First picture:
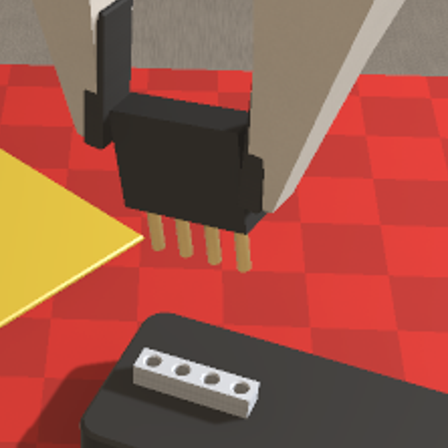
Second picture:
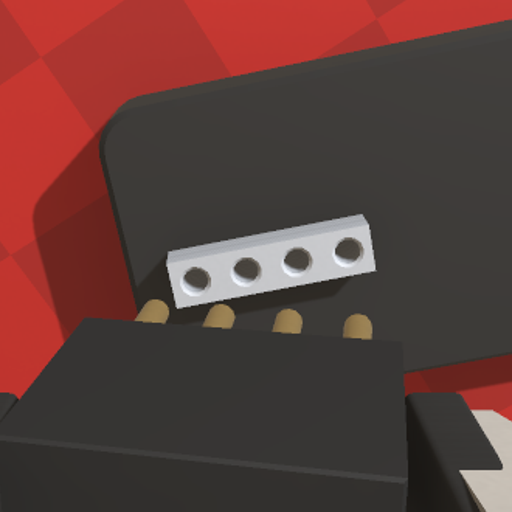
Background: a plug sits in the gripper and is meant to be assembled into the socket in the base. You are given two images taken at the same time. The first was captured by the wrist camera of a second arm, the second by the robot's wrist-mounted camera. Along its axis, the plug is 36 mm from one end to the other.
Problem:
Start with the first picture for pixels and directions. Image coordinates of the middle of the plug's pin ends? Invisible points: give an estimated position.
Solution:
(200, 257)
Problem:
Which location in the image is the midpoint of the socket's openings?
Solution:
(196, 373)
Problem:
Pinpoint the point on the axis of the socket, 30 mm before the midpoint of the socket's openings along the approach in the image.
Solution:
(205, 278)
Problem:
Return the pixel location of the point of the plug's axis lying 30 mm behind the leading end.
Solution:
(185, 138)
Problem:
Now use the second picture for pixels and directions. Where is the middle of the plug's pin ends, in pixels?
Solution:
(255, 318)
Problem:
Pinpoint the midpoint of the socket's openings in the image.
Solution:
(271, 267)
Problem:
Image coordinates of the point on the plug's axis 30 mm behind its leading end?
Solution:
(205, 462)
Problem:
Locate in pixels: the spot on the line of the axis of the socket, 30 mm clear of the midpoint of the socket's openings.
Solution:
(288, 345)
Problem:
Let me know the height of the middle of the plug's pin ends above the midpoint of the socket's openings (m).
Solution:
0.032 m
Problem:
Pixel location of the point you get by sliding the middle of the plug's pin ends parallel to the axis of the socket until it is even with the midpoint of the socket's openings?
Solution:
(245, 241)
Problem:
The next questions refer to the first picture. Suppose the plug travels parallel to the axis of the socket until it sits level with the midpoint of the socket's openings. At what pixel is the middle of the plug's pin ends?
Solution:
(191, 358)
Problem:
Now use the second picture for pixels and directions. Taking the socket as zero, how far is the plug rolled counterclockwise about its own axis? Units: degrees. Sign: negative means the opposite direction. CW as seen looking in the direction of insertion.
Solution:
-11
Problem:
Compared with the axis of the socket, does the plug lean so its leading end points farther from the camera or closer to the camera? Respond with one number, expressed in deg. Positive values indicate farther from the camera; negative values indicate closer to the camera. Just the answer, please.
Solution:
-1
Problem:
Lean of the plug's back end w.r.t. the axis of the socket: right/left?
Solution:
left
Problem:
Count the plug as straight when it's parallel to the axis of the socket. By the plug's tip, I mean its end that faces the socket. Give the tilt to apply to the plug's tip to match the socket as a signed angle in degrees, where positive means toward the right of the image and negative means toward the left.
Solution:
-11°
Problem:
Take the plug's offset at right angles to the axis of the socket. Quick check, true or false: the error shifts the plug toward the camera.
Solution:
True
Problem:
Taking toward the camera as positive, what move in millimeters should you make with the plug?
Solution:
-5 mm
